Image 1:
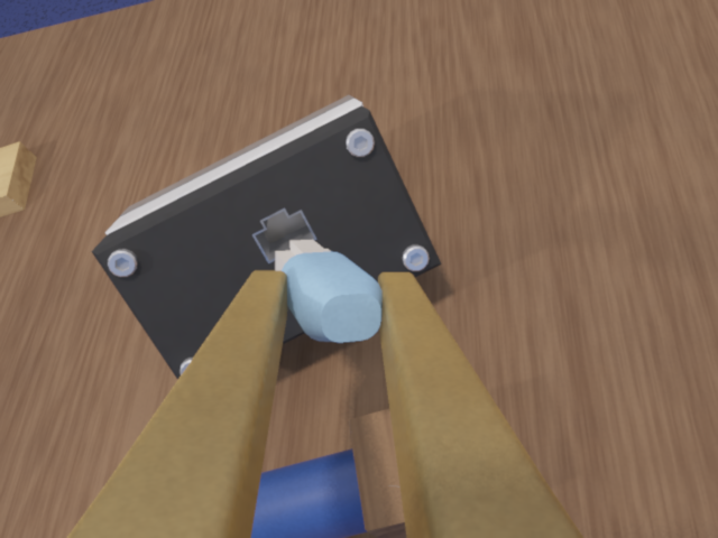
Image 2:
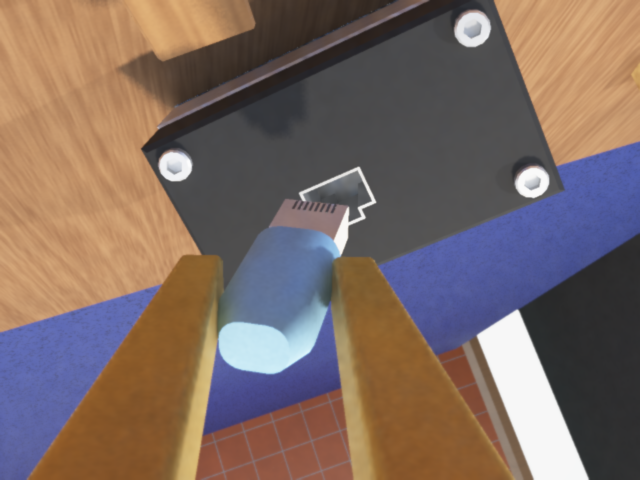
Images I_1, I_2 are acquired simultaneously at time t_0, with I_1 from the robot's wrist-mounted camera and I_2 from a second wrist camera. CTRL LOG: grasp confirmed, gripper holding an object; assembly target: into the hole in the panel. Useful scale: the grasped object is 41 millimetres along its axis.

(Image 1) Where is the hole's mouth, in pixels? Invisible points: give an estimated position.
x=284, y=236
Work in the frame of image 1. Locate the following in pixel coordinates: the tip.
x=301, y=264
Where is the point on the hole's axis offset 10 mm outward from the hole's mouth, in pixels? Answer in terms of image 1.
x=285, y=248
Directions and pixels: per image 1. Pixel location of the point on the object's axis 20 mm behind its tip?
x=322, y=286
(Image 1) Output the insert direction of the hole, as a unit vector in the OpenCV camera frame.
[-0.14, -0.30, 0.95]
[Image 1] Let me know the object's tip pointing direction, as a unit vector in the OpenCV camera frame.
[-0.29, -0.20, 0.93]
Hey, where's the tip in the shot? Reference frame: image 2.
x=316, y=218
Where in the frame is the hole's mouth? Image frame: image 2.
x=337, y=197
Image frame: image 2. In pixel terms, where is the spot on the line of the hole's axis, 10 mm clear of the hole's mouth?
x=336, y=215
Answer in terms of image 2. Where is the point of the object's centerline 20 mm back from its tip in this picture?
x=290, y=272
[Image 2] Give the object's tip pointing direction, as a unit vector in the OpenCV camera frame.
[0.21, -0.46, 0.86]
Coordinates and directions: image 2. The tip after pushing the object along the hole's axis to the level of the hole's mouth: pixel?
x=321, y=188
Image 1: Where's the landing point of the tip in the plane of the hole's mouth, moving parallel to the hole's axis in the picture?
x=298, y=243
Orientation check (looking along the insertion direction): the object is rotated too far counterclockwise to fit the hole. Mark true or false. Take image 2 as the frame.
False
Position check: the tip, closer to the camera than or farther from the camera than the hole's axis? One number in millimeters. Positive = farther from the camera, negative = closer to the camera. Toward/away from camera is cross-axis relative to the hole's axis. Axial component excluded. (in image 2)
-1.6
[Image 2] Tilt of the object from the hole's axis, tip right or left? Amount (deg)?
9 degrees right
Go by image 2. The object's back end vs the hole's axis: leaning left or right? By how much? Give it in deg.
9 degrees left
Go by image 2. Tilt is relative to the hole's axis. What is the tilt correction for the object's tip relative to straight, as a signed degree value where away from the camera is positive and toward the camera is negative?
+6°
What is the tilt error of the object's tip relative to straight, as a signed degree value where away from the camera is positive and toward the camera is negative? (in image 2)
-6°
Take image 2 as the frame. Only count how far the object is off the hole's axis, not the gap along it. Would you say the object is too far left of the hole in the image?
Yes
